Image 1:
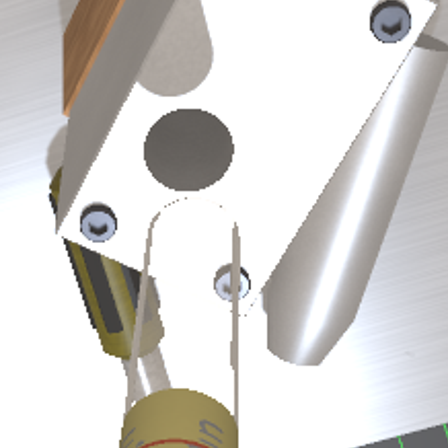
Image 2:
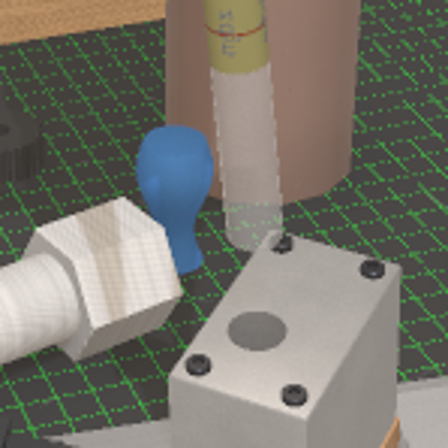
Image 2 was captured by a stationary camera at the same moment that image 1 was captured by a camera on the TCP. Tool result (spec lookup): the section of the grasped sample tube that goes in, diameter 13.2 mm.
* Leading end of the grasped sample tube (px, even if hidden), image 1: (193, 236)
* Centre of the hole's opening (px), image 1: (188, 150)
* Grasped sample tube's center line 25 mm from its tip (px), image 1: (187, 324)
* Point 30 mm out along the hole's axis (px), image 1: (193, 236)
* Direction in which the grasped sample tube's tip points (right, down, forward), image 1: [0.08, -0.54, 0.84]
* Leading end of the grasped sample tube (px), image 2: (255, 235)
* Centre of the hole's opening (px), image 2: (257, 330)
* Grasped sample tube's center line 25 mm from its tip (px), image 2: (247, 150)
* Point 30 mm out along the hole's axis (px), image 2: (255, 234)
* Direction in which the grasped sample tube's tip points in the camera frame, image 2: [0.13, 0.83, 0.54]
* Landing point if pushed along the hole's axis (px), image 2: (257, 331)
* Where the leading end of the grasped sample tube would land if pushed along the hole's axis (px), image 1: (188, 152)
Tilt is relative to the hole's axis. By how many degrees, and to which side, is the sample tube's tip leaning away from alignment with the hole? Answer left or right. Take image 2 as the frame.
3 degrees, right
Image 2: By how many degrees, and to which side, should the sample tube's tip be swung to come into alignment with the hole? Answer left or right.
3 degrees, left
